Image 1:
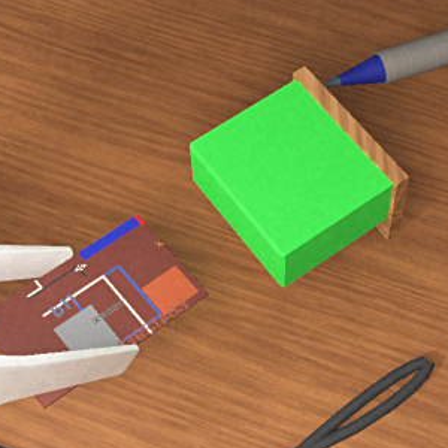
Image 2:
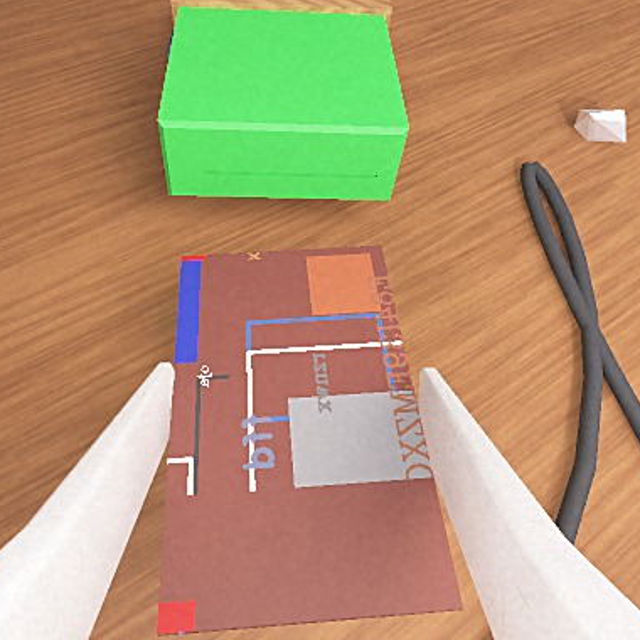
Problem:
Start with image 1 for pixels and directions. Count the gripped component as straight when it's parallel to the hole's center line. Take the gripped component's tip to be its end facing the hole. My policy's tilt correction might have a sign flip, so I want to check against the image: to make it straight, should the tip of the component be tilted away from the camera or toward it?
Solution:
The tip should be tilted toward the camera.

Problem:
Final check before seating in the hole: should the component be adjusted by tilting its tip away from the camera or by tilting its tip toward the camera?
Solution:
It should be adjusted by tilting its tip 4° toward the camera.

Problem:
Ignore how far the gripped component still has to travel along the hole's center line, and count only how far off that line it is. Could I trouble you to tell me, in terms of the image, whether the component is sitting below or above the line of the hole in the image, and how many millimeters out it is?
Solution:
Above, 5.0 mm

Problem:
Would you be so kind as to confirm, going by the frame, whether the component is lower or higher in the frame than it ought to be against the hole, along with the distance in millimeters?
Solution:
Higher, 5.0 mm

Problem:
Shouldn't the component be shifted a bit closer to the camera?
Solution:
No

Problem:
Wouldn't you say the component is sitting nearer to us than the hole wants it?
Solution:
Yes
